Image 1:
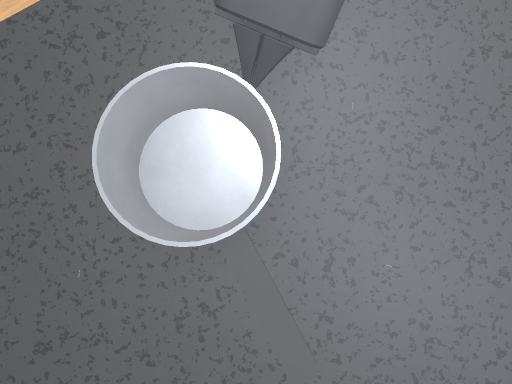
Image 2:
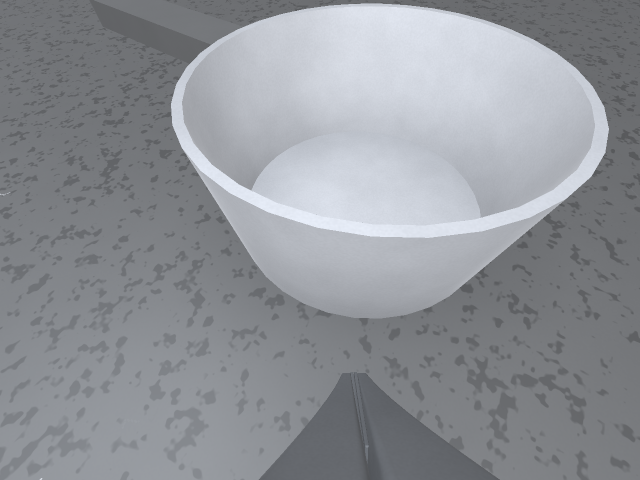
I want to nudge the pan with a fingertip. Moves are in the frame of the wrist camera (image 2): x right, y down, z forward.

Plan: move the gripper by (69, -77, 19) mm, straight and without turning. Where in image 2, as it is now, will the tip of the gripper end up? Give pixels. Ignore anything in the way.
(516, 175)

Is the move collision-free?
No

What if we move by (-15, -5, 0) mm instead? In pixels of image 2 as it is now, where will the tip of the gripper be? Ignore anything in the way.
(309, 369)

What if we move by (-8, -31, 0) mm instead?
(331, 295)

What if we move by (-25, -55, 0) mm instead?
(282, 226)
